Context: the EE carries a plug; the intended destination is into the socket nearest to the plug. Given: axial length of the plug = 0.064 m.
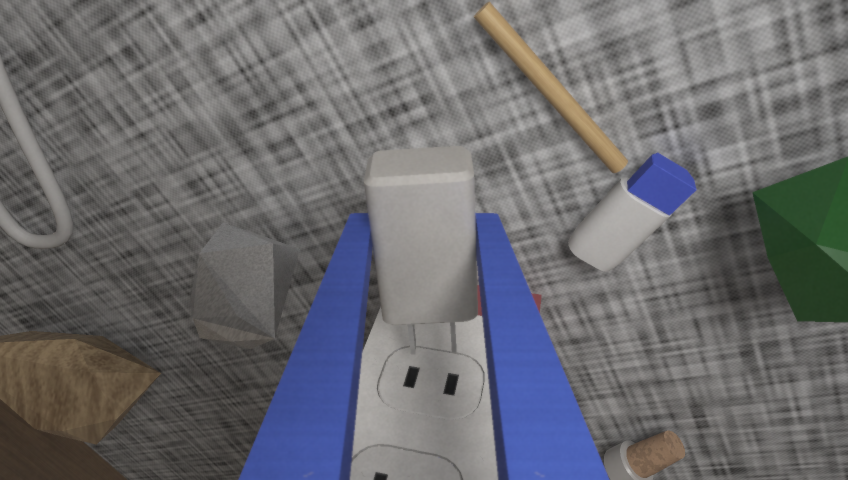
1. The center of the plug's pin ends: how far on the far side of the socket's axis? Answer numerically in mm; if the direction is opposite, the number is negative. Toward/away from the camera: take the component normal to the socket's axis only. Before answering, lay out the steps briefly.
Tip at [433, 347], socket at [431, 380]
Gap along the axis ≈ 8.0 mm
Pushed straight in, it lands at [433, 364]
Its miss has a component of 16.4 px to the far side
Scale that way ≈ 2.49 px/mm
Offset = 16.4 / 2.49 = 6.6 mm
Answer: 6.6

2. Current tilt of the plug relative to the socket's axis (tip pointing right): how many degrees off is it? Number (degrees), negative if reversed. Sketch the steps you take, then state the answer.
Tip at [433, 347]
50 mm back along its center line: [422, 208]
If it were straight, that would be at [435, 218]
The difference has a component of 13.5 px left
At about 3.76 px/mm, that's 13.5 / 3.76 = 3.6 mm
Its back end leans asin(3.6 / 50) = 4° that way, so its tip points right
Answer: 4

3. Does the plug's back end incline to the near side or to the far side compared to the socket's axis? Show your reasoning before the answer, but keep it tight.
Tip at [433, 347]
50 mm back along its center line: [422, 208]
If it were straight, that would be at [435, 218]
The difference has a component of 10.9 px to the far side
At about 2.19 px/mm, that's 10.9 / 2.19 = 5.0 mm
Its back end leans asin(5.0 / 50) = 6° that way, so its tip points to the near side
Answer: far side

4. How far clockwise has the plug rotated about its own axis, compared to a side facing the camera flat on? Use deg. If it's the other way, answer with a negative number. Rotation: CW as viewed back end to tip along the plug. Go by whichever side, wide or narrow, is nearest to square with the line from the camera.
3

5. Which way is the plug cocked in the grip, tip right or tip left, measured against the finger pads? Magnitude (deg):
right, 4°

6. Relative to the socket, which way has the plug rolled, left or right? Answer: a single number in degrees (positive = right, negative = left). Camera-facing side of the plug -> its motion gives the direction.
13

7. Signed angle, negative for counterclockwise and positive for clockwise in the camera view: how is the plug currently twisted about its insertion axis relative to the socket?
-13°
